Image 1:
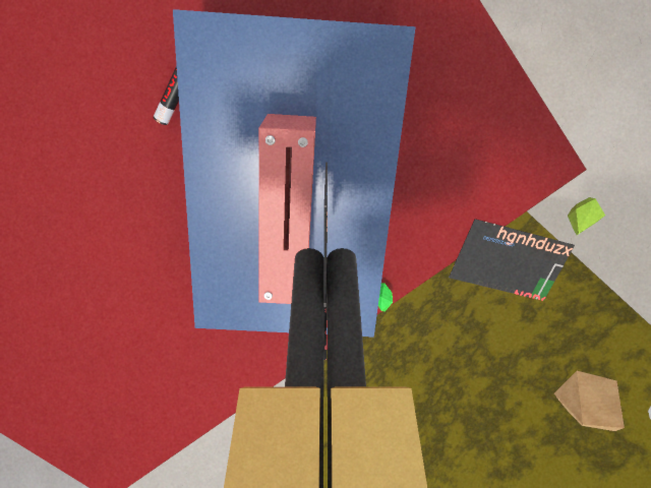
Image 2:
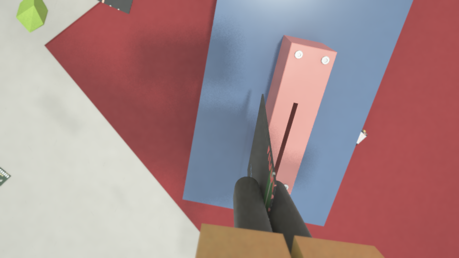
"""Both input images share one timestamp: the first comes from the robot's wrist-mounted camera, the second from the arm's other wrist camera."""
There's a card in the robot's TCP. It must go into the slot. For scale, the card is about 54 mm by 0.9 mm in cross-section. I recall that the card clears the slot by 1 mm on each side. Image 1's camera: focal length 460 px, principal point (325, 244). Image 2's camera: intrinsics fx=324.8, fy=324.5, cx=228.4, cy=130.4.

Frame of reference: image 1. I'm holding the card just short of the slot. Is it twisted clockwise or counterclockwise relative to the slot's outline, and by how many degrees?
Counterclockwise, 4 degrees.

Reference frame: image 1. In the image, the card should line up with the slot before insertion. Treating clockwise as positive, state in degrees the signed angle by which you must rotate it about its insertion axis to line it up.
+4°

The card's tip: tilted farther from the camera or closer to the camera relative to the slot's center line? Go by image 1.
farther

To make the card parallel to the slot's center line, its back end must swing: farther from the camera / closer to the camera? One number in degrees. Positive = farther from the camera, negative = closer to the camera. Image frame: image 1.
5

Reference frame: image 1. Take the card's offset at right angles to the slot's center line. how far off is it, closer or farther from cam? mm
farther, 3.8 mm

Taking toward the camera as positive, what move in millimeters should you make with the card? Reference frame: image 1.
3.8 mm

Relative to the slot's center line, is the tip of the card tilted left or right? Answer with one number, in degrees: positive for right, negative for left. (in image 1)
1

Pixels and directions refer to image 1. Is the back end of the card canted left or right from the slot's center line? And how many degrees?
1° left
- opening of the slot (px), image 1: (287, 201)
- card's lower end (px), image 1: (326, 215)
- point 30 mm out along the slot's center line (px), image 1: (282, 224)
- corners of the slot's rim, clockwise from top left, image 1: (286, 146), (292, 147), (288, 250), (283, 250)
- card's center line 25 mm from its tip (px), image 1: (326, 231)
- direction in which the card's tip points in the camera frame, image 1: [0.01, -0.35, 0.94]
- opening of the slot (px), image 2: (283, 143)
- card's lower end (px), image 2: (254, 134)
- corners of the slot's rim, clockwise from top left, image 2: (293, 102), (298, 103), (274, 180), (270, 180)
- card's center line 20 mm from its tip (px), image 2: (255, 151)
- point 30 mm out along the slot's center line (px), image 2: (290, 166)
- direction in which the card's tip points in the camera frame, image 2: [0.04, -0.47, 0.88]
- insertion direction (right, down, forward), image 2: [0.04, -0.39, 0.92]
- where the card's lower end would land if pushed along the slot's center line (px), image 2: (254, 131)
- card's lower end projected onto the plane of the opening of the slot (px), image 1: (326, 211)
